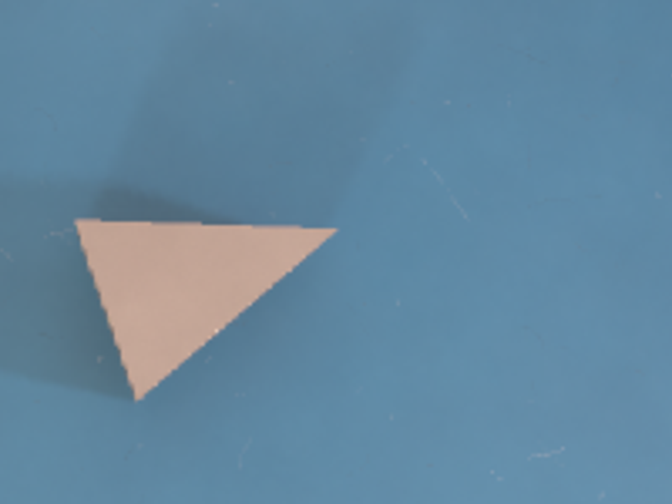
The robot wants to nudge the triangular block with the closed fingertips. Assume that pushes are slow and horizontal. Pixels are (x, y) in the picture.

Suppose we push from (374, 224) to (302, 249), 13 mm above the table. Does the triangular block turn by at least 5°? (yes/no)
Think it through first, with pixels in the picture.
In the picture, it goes mostly left.
The center of mass is at (180, 289).
The push's line passes through the center of mass.
Pushing left, through the center of mass, slides it with almost no turn.
Answer: no
